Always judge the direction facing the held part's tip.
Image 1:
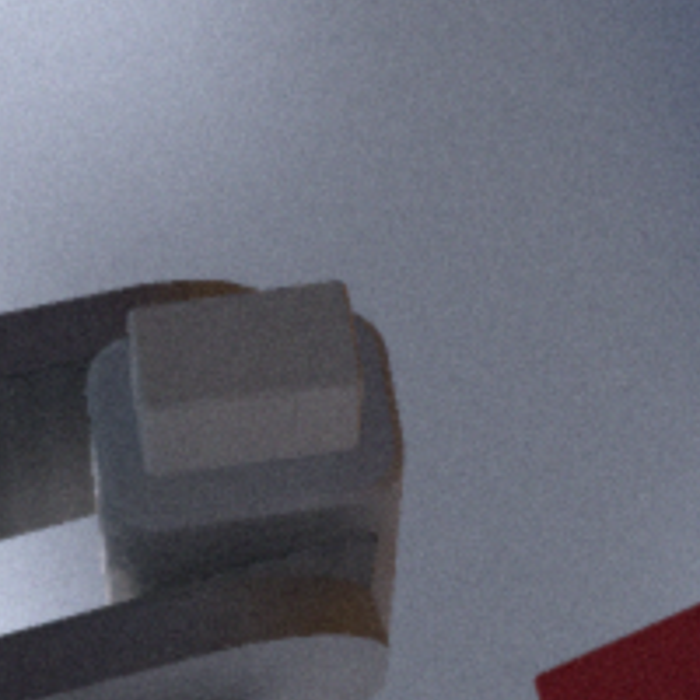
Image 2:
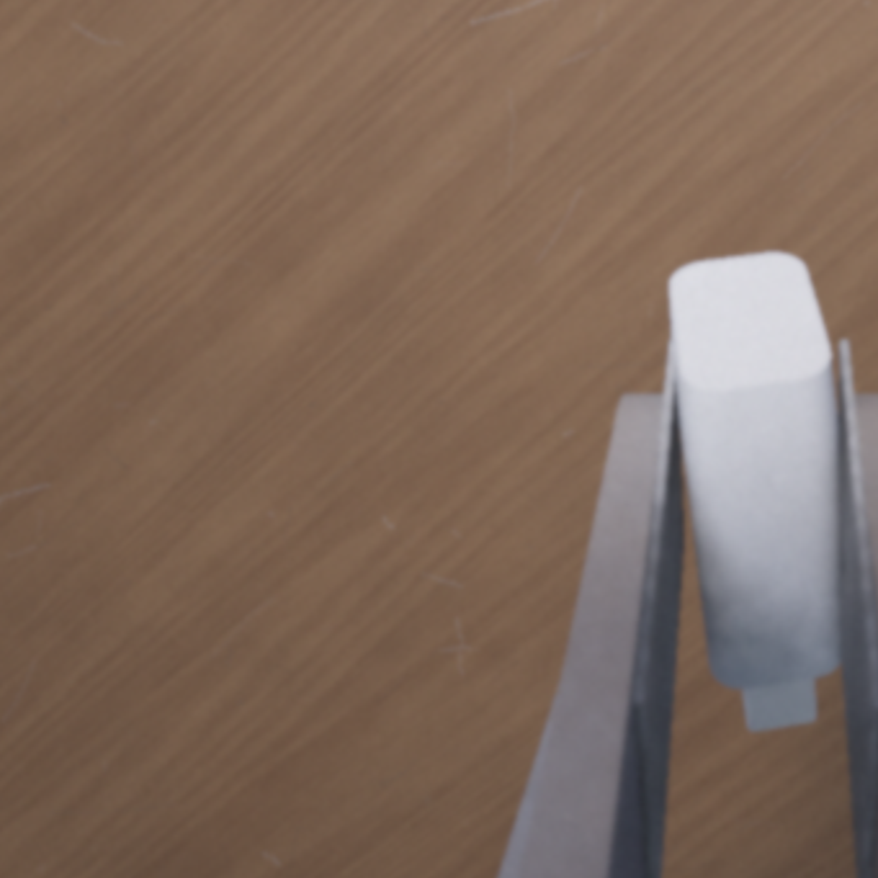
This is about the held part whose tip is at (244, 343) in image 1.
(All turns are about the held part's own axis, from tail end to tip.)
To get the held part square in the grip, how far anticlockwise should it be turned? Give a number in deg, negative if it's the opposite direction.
+8

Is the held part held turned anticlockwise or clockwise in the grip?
Clockwise
